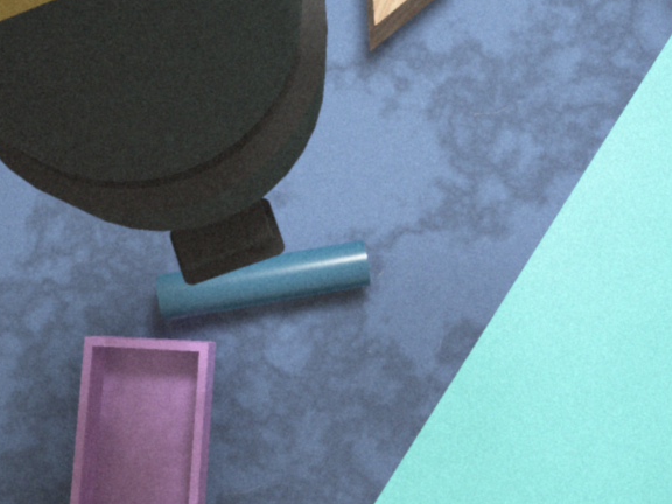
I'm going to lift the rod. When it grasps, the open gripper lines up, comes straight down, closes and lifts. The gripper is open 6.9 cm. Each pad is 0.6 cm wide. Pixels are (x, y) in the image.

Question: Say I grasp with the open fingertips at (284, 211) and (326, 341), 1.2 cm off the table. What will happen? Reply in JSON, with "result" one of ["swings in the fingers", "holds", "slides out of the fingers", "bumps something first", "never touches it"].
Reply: {"result": "holds"}
